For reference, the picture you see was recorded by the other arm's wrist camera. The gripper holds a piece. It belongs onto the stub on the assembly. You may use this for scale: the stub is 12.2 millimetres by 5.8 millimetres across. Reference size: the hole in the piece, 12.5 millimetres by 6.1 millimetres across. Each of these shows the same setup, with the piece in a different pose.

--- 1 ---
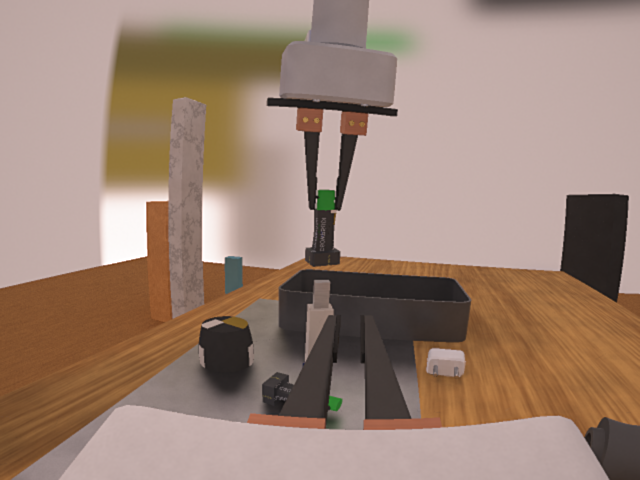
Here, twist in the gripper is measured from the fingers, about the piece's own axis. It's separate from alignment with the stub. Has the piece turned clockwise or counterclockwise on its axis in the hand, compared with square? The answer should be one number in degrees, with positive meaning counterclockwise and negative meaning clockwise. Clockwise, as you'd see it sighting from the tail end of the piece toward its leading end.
13

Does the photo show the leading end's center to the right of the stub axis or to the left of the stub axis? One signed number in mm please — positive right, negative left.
-1

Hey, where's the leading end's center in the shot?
(322,262)

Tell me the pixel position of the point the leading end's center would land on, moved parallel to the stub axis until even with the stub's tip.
(321,279)

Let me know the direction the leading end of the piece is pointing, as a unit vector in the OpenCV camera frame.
[-0.06, 0.97, 0.25]

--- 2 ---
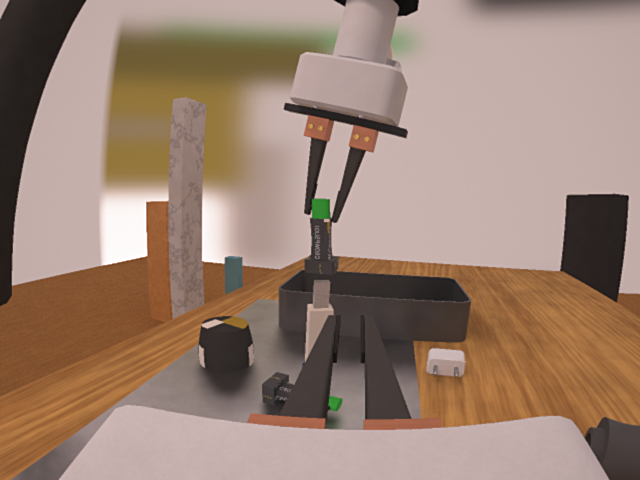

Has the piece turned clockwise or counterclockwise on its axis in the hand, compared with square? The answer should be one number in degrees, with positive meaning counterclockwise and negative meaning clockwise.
0

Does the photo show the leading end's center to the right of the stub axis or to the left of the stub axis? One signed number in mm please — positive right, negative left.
-1

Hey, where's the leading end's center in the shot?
(321,270)

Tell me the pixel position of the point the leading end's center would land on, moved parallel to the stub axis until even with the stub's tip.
(321,278)

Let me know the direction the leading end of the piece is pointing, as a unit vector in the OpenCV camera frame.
[0.01, 0.98, 0.21]

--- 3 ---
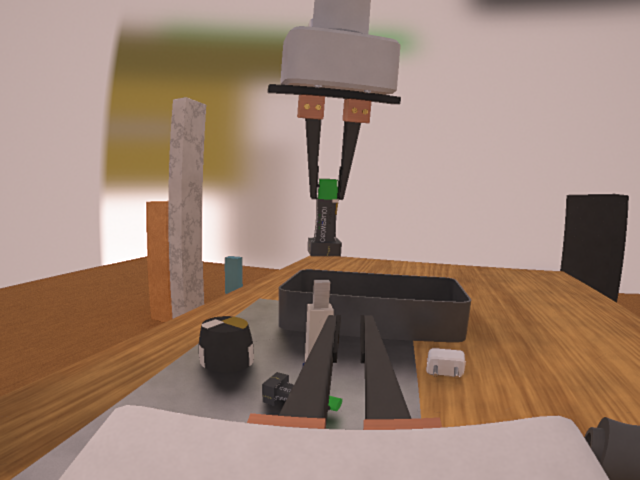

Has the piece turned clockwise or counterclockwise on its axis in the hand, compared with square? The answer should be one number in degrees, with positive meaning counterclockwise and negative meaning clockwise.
0

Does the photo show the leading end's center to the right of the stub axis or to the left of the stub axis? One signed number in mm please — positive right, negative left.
0

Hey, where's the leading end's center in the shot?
(323,253)

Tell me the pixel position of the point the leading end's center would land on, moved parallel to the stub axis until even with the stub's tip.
(322,281)

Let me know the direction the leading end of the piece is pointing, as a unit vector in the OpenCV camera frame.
[-0.06, 0.97, 0.25]

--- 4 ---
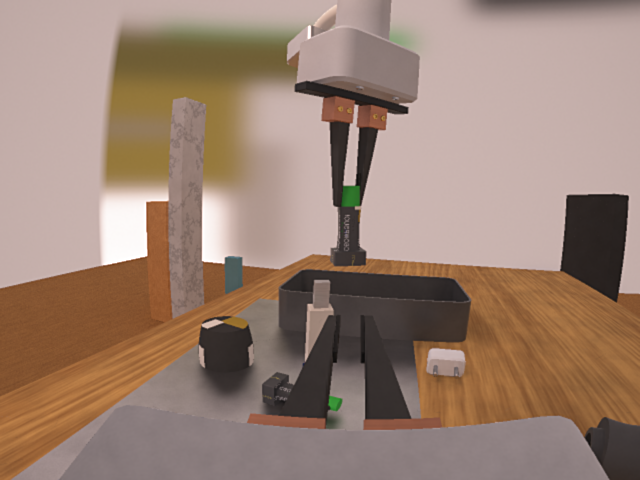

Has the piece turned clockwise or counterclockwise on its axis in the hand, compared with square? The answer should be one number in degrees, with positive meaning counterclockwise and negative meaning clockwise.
-25

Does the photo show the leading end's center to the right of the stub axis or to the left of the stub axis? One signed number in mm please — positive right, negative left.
19

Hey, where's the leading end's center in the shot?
(347,263)

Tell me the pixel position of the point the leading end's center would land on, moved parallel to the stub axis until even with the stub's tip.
(345,288)

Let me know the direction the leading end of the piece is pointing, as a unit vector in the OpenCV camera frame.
[-0.01, 0.98, 0.18]

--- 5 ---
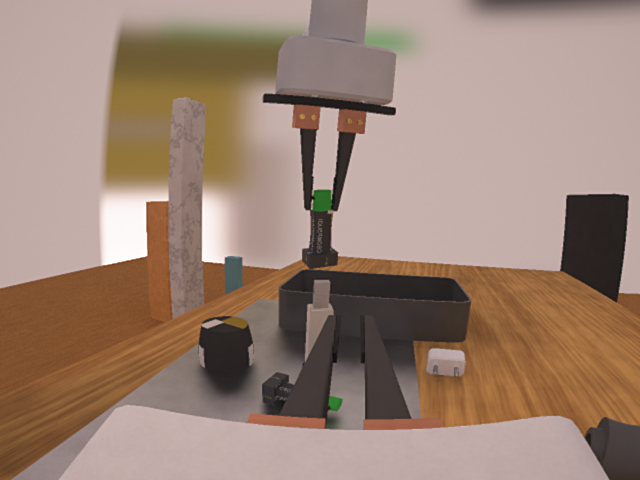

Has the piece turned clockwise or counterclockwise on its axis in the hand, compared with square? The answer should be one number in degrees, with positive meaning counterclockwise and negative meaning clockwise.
12

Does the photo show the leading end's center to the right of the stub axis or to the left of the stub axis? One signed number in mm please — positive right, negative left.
-3

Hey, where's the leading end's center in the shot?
(319,263)

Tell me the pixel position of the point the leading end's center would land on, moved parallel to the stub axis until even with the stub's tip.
(318,281)

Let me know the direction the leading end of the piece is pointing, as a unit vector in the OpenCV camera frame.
[-0.04, 0.95, 0.32]

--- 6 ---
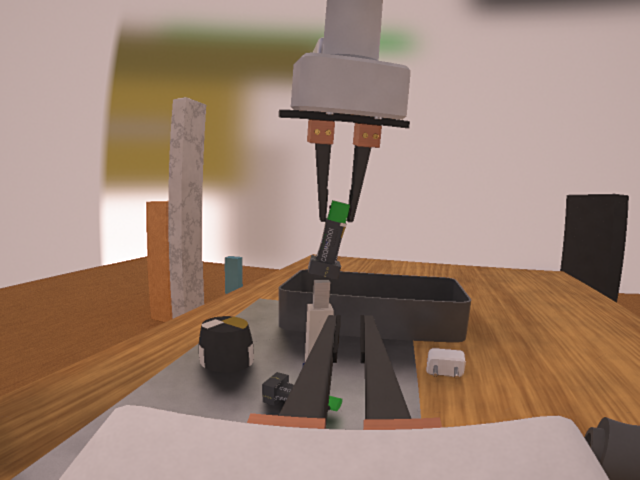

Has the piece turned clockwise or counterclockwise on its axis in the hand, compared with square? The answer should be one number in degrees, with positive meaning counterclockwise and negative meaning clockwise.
-9

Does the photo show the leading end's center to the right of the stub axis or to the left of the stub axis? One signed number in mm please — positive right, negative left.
0

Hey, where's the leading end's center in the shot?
(322,273)

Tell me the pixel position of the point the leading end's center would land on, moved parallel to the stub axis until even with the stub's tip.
(322,281)

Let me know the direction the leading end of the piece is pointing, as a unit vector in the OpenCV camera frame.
[-0.24, 0.95, 0.19]
